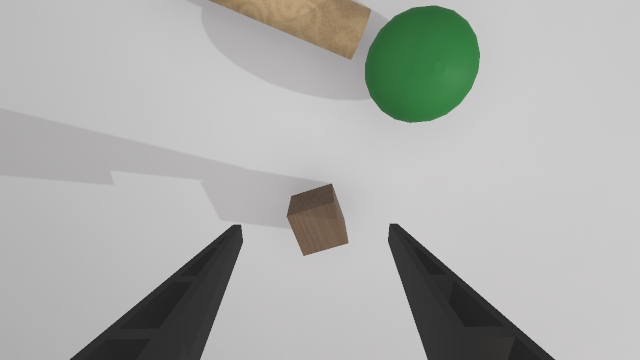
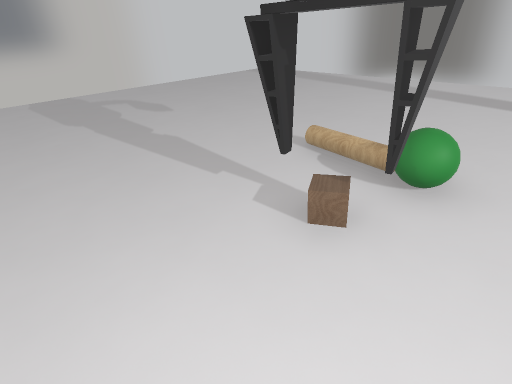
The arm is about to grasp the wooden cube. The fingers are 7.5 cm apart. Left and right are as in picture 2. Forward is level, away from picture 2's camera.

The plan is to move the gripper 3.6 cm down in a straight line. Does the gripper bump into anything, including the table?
No
